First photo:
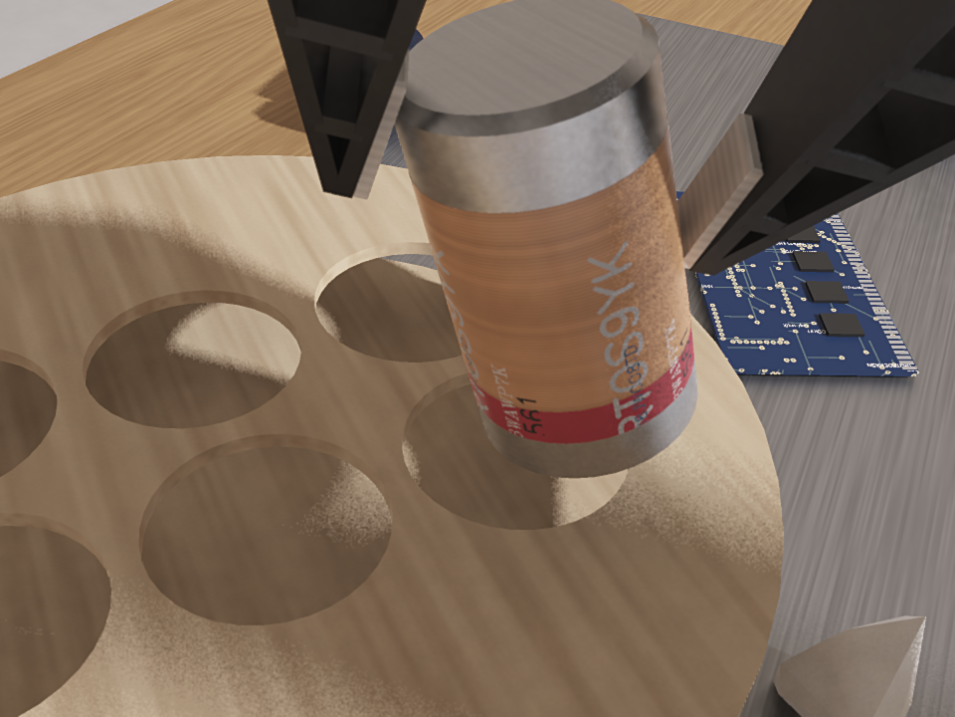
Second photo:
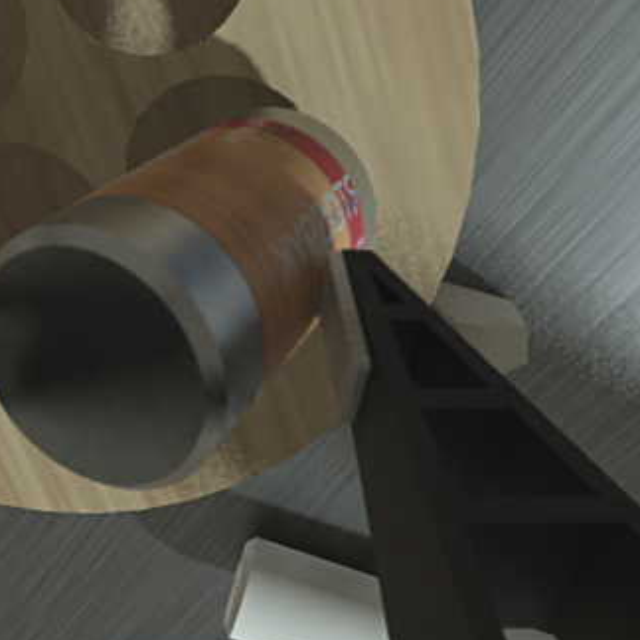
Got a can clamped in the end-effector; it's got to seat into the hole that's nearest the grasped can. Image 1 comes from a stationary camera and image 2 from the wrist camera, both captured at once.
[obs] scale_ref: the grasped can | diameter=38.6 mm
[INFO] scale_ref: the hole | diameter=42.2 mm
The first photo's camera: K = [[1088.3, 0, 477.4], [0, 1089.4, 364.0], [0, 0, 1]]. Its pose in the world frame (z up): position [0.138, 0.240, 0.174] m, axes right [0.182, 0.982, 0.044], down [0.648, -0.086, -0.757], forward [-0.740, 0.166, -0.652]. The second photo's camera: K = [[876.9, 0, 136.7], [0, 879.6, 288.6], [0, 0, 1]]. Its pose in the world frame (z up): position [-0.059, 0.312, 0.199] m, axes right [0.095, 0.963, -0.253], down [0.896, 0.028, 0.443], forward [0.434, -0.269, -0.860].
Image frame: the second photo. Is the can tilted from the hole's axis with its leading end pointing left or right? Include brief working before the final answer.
Leading end at (278, 205)
50 mm back along its center line: (153, 311)
If it were straight, that would be at (238, 333)
The difference has a component of 86.4 px left
At about 6.97 px/mm, that's 86.4 / 6.97 = 12.4 mm
Its tail end leans asin(12.4 / 50) = 14° that way, so its leading end points right
Answer: right

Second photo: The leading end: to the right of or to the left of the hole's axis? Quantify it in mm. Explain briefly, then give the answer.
Leading end at (278, 205), hole at (222, 179)
Gap along the axis ≈ 9.6 mm
Pushed straight in, it lands at (284, 188)
Its miss has a component of 60.9 px right
Scale that way ≈ 4.98 px/mm
Offset = 60.9 / 4.98 = 12.2 mm
Answer: 12.2 mm right

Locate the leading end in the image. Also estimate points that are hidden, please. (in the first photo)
(589, 405)

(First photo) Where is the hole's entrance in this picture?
(516, 442)

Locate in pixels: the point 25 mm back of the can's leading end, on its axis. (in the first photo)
(567, 296)

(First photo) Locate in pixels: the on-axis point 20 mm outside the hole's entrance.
(523, 360)

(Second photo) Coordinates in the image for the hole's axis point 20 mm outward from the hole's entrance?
(203, 215)

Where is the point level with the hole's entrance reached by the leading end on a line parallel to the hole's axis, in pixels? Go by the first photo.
(584, 443)

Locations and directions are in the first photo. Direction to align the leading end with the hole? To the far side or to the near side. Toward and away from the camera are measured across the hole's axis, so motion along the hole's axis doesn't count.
near side

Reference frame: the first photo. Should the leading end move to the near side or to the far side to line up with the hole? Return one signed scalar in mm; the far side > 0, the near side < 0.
-2.0
